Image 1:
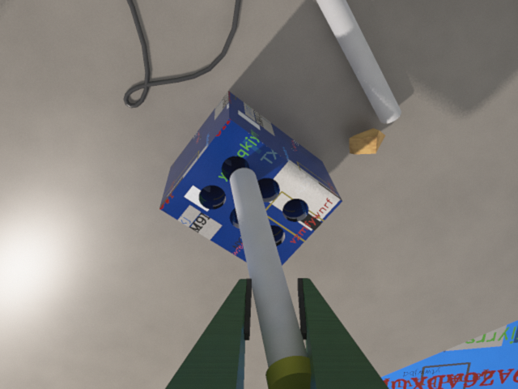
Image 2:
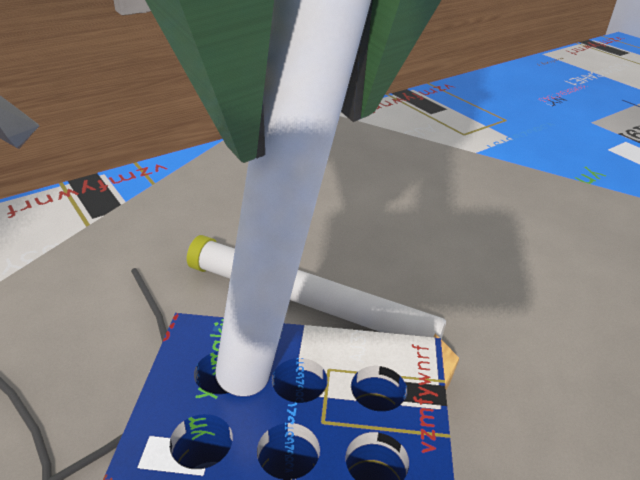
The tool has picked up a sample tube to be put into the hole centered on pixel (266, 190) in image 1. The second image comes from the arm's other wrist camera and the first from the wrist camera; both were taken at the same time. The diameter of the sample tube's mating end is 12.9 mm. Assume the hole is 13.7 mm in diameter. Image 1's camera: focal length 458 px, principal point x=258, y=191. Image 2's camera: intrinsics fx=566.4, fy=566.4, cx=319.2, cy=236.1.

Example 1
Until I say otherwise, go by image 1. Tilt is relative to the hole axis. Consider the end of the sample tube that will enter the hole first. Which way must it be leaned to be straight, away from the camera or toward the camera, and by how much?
Away from the camera, 11°
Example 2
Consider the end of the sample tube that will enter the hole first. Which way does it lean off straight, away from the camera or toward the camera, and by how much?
Toward the camera, 11°
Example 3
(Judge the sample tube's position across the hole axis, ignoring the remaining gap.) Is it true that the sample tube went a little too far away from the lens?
No
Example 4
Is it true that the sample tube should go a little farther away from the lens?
Yes
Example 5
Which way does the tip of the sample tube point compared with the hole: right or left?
Left
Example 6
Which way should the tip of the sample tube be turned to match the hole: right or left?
Right
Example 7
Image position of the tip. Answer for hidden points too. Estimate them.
x=242, y=178
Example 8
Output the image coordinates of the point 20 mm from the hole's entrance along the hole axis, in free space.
x=270, y=209
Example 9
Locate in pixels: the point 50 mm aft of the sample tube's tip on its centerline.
x=259, y=247
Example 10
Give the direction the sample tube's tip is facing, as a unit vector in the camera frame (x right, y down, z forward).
[-0.17, -0.58, 0.79]
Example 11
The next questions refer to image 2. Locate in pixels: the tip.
x=242, y=374
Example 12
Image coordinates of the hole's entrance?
x=299, y=379
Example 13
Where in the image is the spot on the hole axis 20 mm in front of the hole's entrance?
x=300, y=321
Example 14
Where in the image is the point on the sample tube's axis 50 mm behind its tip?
x=274, y=222
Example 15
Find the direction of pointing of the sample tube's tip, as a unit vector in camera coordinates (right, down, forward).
[-0.21, 0.72, 0.66]
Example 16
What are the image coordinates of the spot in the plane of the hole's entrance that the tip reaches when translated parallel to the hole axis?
x=242, y=378
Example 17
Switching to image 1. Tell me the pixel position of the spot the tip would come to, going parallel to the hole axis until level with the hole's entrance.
x=242, y=176
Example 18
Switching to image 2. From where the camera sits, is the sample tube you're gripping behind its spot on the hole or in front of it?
Behind
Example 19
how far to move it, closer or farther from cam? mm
closer, 1 mm
